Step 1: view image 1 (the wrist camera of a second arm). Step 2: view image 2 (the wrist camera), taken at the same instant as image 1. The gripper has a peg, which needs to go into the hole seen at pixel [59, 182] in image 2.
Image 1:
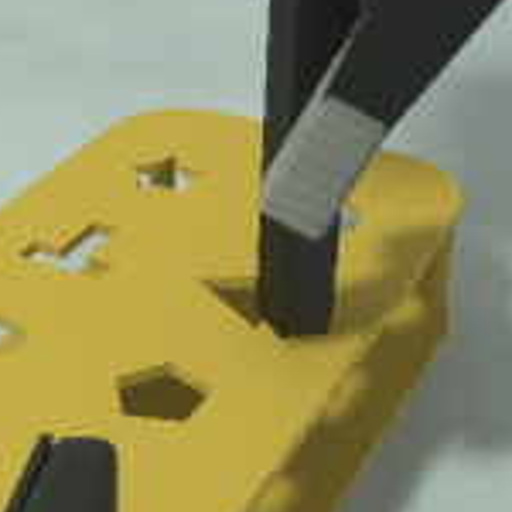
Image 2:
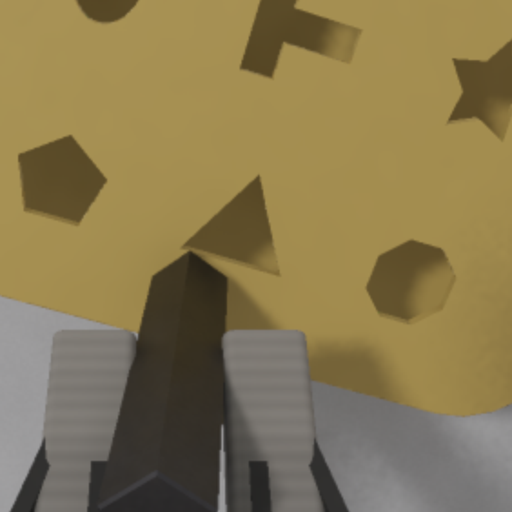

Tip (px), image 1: (297, 316)
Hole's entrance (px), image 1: (161, 392)
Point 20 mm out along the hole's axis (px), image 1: (160, 259)
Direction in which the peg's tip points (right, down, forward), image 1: [-0.04, 0.86, 0.51]
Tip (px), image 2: (190, 287)
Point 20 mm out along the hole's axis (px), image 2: (41, 222)
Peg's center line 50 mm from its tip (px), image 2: (165, 465)
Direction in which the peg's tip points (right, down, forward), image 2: [0.06, -0.47, 0.88]
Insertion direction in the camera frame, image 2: [0.00, -0.46, 0.89]
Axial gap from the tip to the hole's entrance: 1.7 mm
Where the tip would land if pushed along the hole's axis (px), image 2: (189, 283)
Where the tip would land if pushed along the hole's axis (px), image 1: (296, 326)
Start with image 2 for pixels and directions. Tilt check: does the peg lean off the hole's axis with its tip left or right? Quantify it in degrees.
Right, 3.2°
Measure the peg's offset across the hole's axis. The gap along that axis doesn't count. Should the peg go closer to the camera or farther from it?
Closer
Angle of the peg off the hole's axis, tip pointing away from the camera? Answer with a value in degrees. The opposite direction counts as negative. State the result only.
-1.5
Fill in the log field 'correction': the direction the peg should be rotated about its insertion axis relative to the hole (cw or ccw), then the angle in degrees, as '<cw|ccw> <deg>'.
cw 16.3
